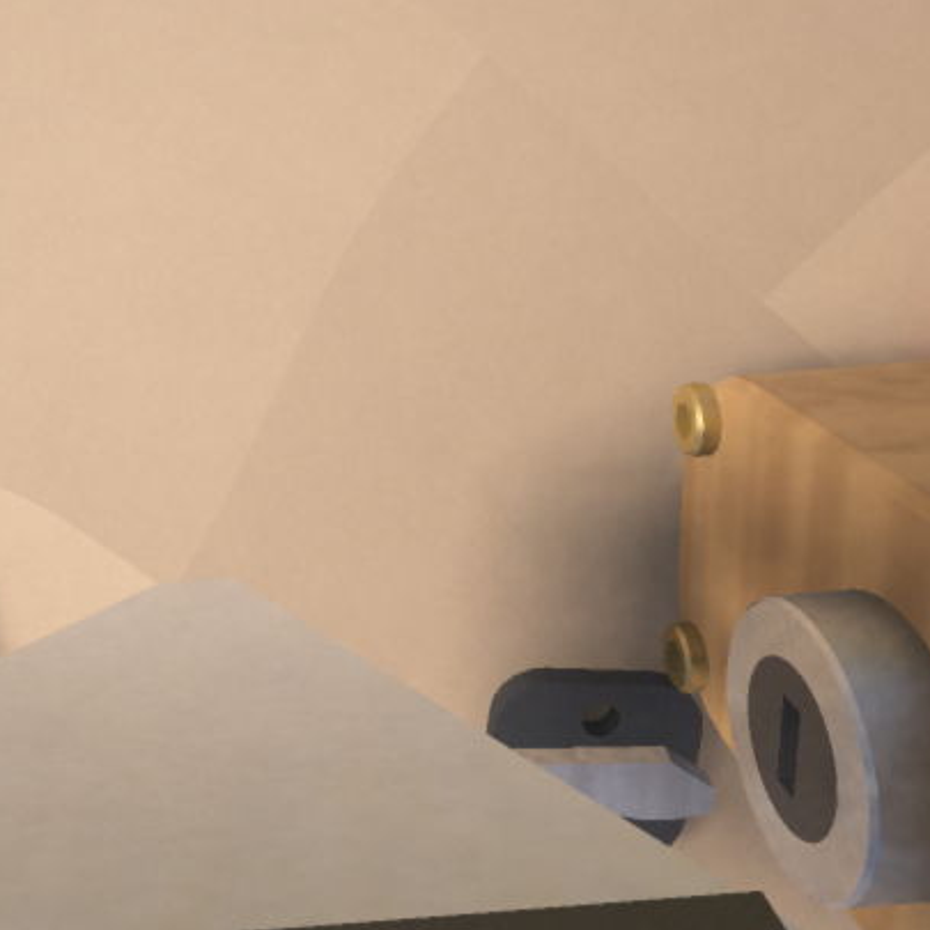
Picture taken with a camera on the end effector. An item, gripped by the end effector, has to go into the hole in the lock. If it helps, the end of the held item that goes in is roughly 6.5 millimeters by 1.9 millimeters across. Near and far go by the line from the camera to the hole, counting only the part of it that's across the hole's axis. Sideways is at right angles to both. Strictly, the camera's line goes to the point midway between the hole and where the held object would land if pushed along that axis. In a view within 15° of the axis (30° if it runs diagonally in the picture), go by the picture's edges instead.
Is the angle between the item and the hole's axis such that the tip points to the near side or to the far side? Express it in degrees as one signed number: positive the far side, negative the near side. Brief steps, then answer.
If it were straight, the item would be seen about 70° from end-on
It's seen about 74° from end-on
Its tail end leans 74 - 70 = 4° to the far side, so its tip points to the near side
Answer: -4
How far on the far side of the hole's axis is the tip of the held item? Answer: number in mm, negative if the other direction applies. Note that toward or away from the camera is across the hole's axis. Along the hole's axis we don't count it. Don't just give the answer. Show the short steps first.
Tip at [709, 792], hole at [789, 746]
Gap along the axis ≈ 5.0 mm
Pushed straight in, it lands at [779, 786]
Its miss has a component of 18.8 px to the far side
Scale that way ≈ 6.01 px/mm
Offset = 18.8 / 6.01 = 3.1 mm
Answer: +3.1
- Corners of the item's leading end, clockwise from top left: [705, 772], [714, 789], [713, 812], [704, 795]
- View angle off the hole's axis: 67 degrees
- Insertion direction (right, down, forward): [1.00, -0.08, -0.01]
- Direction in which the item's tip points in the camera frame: [0.99, -0.05, -0.09]
